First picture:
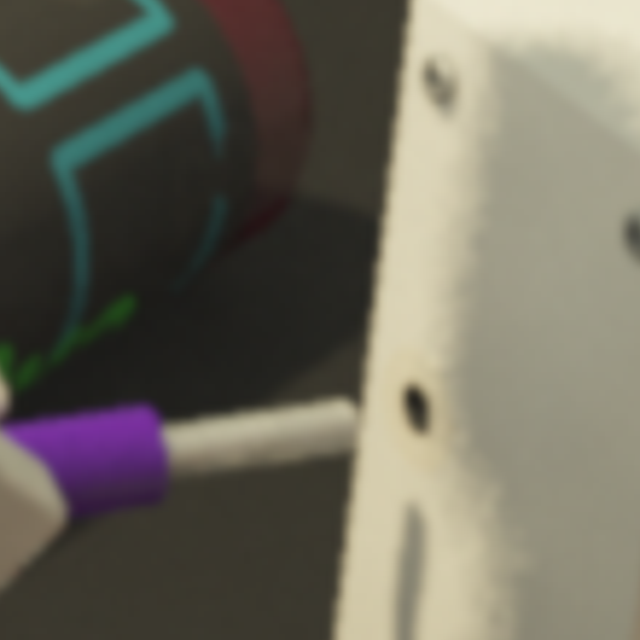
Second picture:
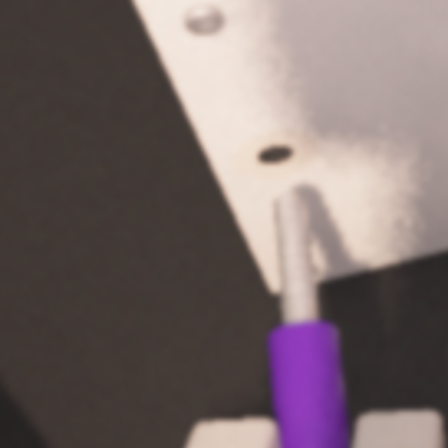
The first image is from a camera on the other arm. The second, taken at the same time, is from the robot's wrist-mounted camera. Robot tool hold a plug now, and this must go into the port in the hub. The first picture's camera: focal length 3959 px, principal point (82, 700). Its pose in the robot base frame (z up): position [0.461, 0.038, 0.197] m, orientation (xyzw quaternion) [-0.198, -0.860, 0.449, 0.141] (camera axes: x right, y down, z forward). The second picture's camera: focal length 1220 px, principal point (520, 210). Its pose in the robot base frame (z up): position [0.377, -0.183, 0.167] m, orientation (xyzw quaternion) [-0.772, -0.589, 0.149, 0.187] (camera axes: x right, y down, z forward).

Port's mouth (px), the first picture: (417, 409)
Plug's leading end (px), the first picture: (353, 425)
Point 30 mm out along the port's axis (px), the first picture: (93, 478)
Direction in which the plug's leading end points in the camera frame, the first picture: [0.92, -0.16, 0.36]
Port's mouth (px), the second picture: (275, 154)
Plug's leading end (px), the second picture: (289, 198)
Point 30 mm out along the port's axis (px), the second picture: (321, 379)
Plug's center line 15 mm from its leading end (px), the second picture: (300, 311)
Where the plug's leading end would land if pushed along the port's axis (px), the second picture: (279, 152)
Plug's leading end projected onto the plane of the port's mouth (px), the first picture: (421, 410)
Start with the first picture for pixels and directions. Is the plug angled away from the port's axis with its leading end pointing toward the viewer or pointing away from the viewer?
Toward
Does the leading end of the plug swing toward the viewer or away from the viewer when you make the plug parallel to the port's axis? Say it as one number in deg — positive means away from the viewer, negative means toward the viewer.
4
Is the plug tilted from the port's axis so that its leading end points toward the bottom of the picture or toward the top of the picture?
Down
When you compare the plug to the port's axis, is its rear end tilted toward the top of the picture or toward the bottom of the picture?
Up
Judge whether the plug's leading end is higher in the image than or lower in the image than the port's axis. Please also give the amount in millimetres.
0 mm
